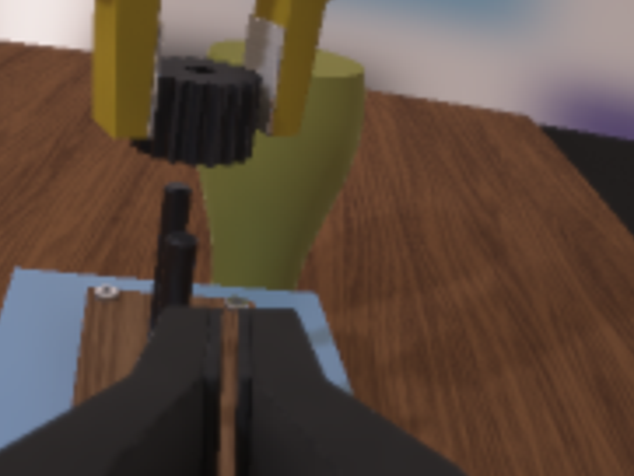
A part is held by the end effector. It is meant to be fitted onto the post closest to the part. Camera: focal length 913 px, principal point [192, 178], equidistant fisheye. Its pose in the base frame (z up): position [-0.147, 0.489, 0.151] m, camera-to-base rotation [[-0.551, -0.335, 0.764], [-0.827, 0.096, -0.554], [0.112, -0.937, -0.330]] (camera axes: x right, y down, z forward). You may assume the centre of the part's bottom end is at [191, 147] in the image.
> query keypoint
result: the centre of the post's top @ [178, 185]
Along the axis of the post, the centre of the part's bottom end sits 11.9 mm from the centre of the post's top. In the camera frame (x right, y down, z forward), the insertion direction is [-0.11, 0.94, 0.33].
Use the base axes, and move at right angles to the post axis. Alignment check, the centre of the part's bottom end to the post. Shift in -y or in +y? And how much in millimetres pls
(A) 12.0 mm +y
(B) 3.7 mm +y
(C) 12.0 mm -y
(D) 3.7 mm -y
D
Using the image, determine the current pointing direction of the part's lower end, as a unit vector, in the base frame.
[0.00, 0.00, -1.00]
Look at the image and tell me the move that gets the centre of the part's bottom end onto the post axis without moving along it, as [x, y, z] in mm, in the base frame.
[8.3, -3.7, 0.0]
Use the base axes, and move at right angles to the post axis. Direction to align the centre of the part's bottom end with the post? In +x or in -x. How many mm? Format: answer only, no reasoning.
+x, 8.3 mm
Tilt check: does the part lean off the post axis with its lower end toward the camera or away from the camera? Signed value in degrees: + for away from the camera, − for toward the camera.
0
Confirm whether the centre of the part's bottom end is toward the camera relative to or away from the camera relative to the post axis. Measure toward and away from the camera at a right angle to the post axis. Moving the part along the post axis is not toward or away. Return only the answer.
toward
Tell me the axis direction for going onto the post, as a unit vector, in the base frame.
[0.00, 0.00, -1.00]
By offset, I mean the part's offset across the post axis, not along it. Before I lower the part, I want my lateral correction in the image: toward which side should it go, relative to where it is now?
The left.
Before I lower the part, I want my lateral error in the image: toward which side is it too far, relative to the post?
The right.
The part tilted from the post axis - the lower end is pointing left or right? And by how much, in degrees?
0°
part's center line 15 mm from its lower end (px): [199, 76]
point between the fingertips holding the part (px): [196, 126]
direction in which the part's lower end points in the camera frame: [-0.11, 0.94, 0.33]
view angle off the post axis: 70°
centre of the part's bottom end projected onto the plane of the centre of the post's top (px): [184, 201]
